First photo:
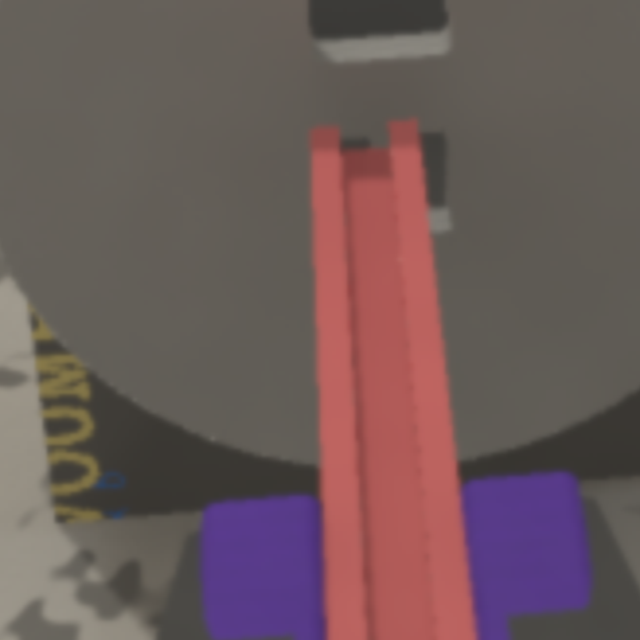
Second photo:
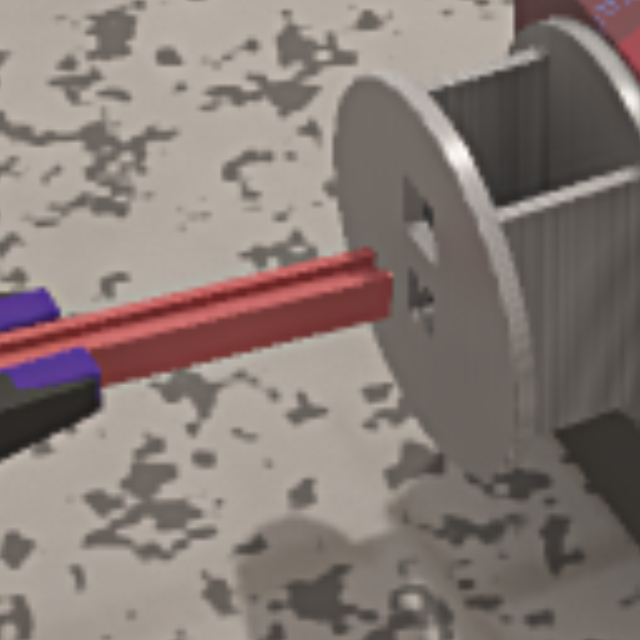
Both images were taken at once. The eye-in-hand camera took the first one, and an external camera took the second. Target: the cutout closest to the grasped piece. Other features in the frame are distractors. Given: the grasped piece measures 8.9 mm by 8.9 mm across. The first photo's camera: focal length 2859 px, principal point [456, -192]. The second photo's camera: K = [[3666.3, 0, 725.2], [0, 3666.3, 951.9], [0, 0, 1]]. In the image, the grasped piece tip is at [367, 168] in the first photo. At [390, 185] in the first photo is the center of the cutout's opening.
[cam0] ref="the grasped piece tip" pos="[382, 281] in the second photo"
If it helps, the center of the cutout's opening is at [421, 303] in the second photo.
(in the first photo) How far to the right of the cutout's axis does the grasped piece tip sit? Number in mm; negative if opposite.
-1.8
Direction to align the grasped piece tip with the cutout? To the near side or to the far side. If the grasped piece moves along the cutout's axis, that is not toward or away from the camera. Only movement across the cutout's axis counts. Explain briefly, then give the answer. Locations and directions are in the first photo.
The first photo: tip at [367, 168], cutout at [390, 185]
The second photo: tip at [382, 281], cutout at [421, 303]
Let g be the gap along the axis, d the offset away from the first photo's camera, and s the offset to the right in the first photo
s ≈ -1.8 mm
In the first photo it looks -1.6 mm out along the axis: 0.53 g + 0.85 d + 0.01 s = -1.6
In the second photo it looks 5.2 mm out along the axis: 0.95 g + 0.22 d - 0.24 s = 5.2
Solving: g = 6.4 mm, d = -5.8 mm
Final answer: far side
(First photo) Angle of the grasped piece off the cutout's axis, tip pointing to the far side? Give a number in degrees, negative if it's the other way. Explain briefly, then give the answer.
Tip at [367, 168]
50 mm back along its center line: [391, 504]
If it were straight, that would be at [398, 557]
The difference has a component of 51.1 px to the near side
At about 11.86 px/mm, that's 51.1 / 11.86 = 4.3 mm
Its back end leans asin(4.3 / 50) = 5° that way, so its tip points to the far side
Final answer: 5
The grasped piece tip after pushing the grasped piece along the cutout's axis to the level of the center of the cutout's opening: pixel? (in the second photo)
[415, 270]
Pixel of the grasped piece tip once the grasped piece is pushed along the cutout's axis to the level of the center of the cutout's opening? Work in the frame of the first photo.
[364, 129]
